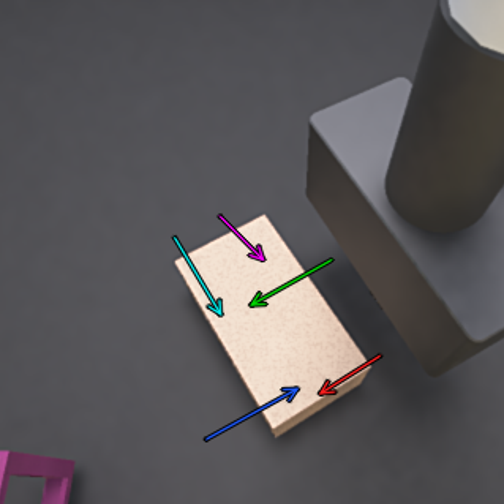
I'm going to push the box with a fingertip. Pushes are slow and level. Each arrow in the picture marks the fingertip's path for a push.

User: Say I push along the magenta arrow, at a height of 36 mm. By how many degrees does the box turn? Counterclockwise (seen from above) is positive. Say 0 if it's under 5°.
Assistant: -9
